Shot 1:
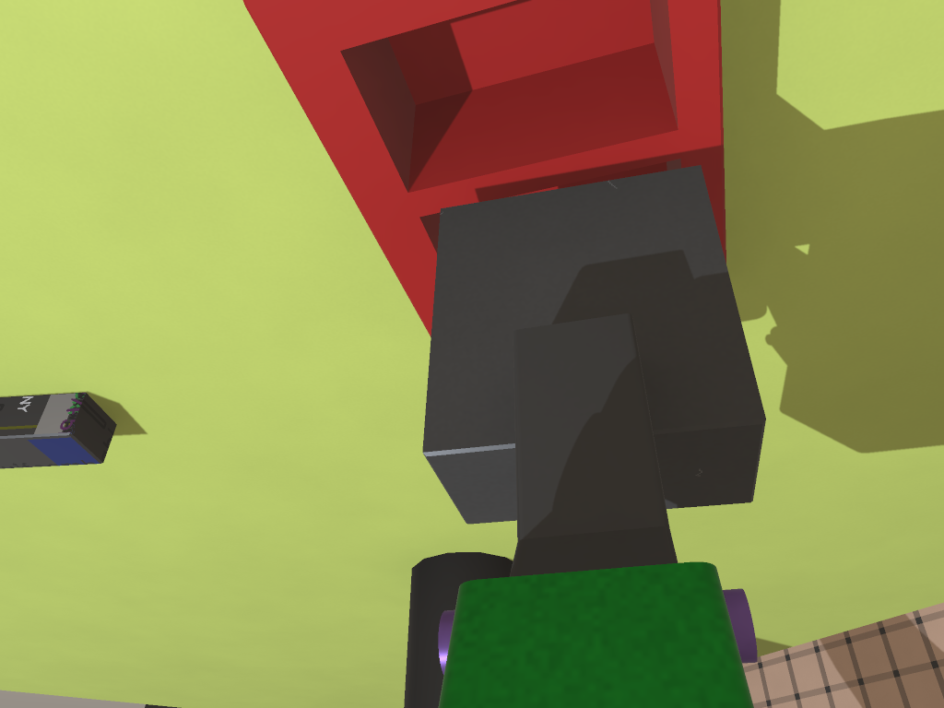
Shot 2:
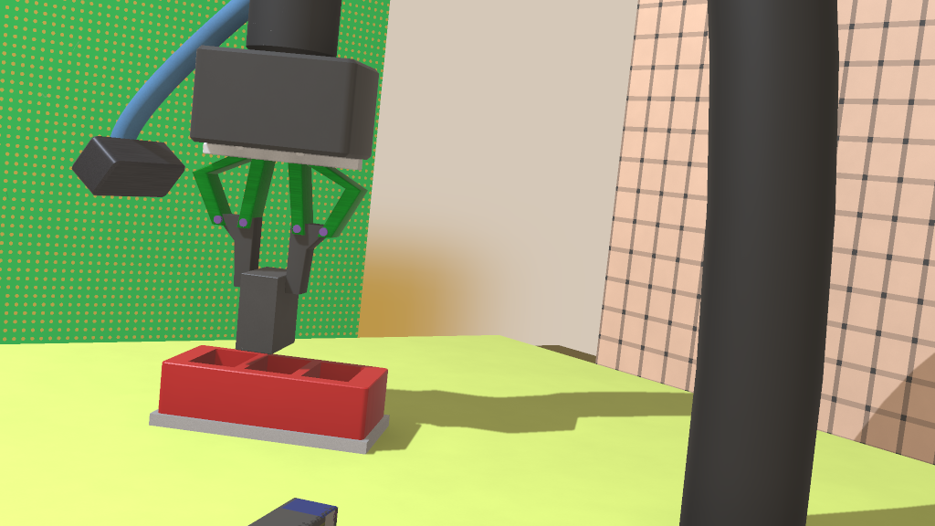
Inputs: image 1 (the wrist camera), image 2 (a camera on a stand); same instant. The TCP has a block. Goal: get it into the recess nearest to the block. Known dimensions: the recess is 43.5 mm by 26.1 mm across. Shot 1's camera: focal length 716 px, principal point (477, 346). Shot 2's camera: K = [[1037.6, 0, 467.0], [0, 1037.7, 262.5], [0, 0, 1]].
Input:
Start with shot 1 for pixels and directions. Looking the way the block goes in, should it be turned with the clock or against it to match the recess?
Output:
Against it

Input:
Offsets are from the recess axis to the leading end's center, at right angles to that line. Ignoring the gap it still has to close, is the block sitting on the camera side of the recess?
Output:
Yes

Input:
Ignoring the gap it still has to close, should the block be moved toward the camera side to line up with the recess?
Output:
No

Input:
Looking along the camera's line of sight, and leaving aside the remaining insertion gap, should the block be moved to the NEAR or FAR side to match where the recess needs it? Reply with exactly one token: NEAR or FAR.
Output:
FAR

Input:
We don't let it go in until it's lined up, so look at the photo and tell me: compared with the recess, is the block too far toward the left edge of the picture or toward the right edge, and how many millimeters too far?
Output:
Toward the right edge, 2.6 mm

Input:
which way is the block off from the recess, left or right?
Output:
right
